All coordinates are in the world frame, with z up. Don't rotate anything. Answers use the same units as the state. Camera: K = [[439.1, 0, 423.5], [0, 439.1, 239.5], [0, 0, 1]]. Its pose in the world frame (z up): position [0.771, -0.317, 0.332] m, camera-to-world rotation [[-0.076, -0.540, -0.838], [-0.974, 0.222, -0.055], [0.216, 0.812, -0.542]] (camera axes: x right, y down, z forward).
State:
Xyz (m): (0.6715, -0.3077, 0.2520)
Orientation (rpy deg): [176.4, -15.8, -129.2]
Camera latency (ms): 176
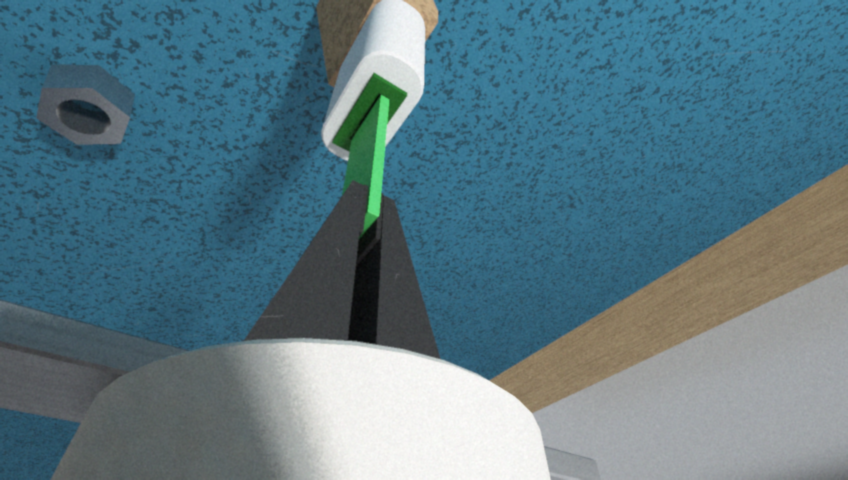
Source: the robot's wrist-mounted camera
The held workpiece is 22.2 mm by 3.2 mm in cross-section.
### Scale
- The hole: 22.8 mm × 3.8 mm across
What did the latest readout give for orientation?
[176.4, -15.8, -129.2]
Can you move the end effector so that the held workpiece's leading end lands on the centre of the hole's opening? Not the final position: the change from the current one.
(-0.0015, 0.0007, -0.0018)
